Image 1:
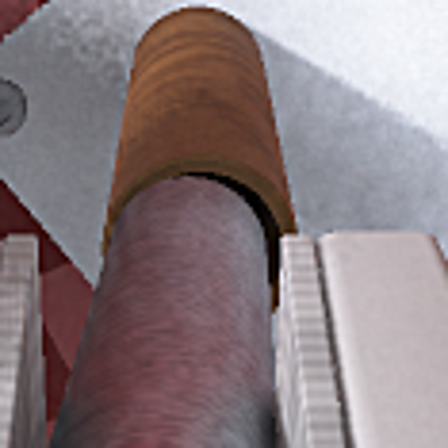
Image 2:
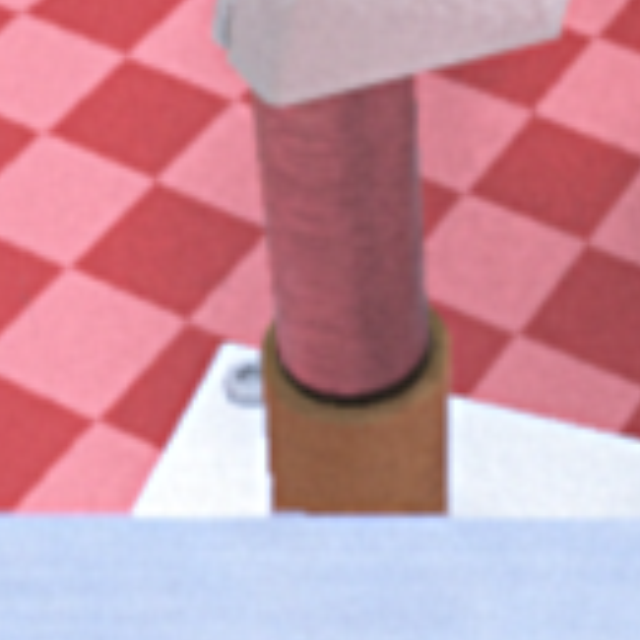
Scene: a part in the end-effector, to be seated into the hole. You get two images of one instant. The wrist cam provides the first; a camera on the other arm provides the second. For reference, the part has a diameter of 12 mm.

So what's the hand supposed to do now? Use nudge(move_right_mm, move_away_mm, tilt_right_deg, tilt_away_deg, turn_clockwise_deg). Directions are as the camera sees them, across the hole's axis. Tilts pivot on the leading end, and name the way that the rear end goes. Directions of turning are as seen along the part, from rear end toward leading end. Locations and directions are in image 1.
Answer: nudge(0.9, 0.7, 1, 3, 0)
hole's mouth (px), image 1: (200, 252)
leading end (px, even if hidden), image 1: (188, 251)
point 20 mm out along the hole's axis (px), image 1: (201, 340)
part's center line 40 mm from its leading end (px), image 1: (168, 429)
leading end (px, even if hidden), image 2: (353, 342)
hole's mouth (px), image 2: (355, 347)
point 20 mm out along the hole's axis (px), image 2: (349, 166)
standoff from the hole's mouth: 2 mm
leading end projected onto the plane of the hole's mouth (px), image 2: (354, 358)
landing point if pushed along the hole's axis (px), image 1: (188, 244)
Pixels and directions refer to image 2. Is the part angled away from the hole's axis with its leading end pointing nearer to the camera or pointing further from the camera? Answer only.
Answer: further
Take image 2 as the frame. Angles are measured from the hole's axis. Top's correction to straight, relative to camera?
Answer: 3° away from the camera.
